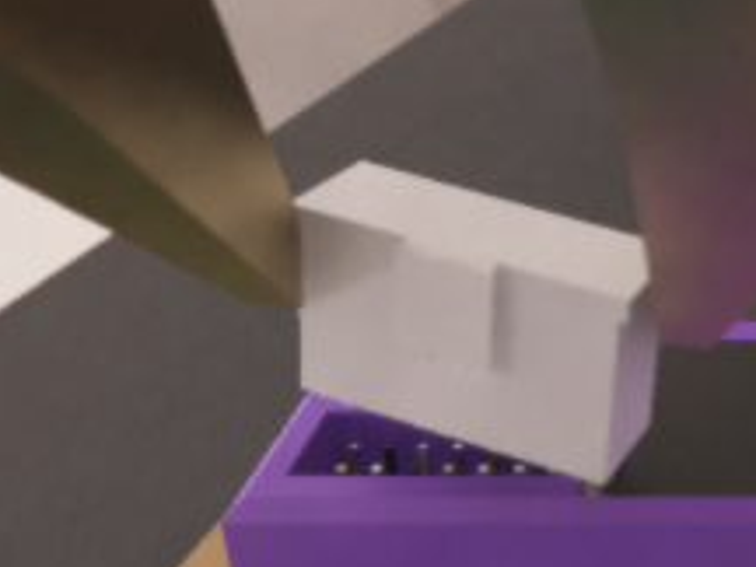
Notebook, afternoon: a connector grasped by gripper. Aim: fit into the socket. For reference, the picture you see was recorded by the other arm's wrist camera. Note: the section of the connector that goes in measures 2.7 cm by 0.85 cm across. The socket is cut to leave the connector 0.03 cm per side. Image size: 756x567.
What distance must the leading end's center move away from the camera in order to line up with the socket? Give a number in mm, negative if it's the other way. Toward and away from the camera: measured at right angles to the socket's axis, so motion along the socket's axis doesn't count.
+2.6
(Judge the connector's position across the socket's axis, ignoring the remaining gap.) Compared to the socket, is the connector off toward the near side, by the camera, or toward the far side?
Toward the near side, 2.6 mm.
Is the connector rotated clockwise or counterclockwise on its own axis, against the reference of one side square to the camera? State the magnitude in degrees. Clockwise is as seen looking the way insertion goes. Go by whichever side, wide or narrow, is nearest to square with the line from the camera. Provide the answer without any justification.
clockwise, 29°
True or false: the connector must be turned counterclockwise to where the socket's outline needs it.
True
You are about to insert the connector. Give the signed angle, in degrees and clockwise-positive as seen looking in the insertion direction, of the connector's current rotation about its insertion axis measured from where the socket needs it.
+16°
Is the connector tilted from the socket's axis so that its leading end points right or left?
left
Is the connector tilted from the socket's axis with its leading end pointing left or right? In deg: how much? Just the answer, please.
left, 7°
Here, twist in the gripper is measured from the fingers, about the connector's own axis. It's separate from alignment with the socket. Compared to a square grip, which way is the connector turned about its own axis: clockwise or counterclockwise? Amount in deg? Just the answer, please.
clockwise, 17°
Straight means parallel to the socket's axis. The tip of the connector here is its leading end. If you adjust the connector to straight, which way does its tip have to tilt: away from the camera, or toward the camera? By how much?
Toward the camera, 3 degrees
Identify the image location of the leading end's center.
(476, 409)
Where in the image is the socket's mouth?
(468, 442)
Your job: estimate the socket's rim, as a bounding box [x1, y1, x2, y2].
[284, 411, 638, 476]
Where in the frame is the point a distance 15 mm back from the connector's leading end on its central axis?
(484, 248)
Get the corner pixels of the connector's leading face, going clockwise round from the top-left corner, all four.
(300, 390), (365, 340), (648, 427), (603, 488)
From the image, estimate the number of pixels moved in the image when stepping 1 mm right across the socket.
12.4
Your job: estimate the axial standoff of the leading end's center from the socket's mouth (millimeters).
4.8 mm
